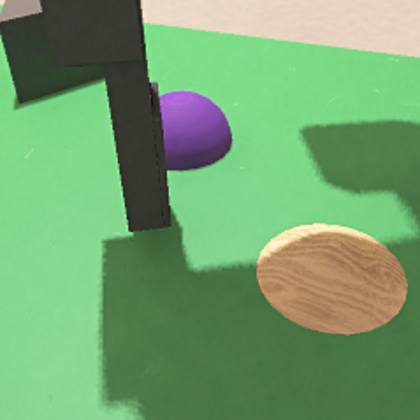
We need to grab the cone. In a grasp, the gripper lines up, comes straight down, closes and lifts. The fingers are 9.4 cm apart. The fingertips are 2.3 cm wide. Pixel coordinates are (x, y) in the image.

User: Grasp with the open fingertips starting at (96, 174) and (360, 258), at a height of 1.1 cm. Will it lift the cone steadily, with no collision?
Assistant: No.
